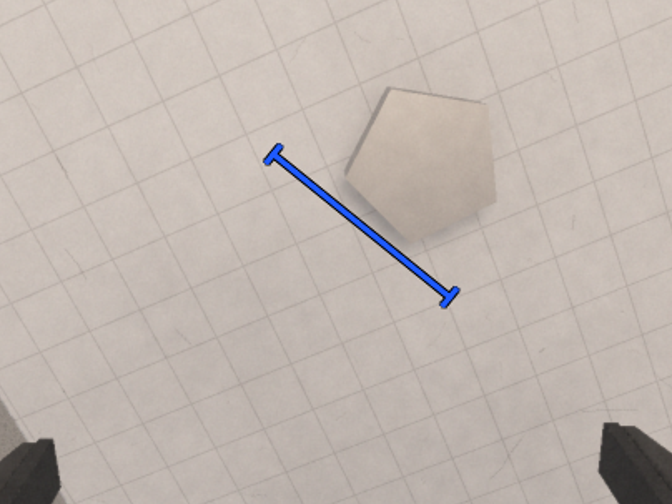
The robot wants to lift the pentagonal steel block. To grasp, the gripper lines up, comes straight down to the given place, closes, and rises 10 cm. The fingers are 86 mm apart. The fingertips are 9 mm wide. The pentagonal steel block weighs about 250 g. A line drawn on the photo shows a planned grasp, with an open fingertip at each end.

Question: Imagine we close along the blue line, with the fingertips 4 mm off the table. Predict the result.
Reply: The fingers miss it, and close on air.
